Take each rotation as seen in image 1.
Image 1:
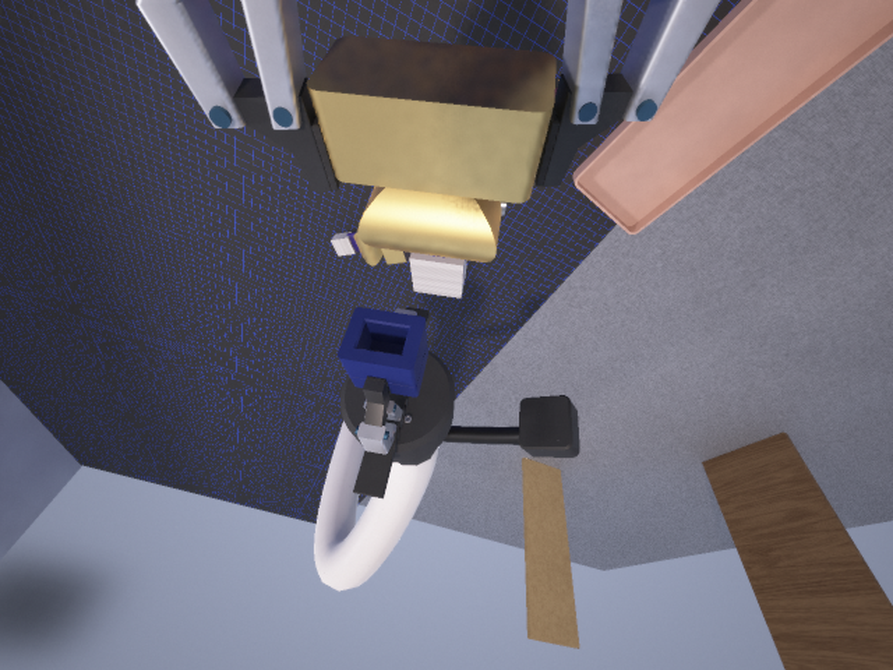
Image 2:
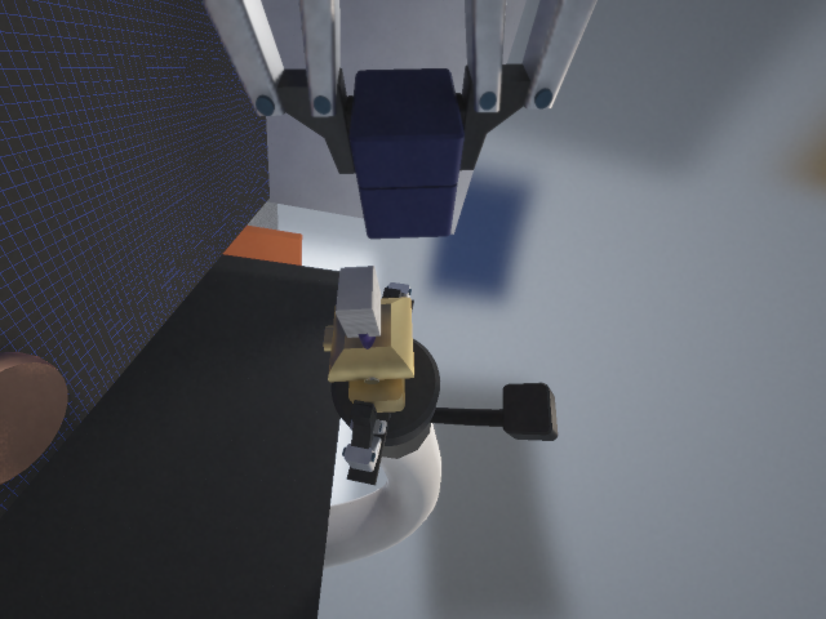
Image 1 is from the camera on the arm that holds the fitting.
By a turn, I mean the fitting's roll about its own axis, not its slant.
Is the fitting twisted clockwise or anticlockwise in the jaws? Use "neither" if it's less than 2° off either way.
clockwise
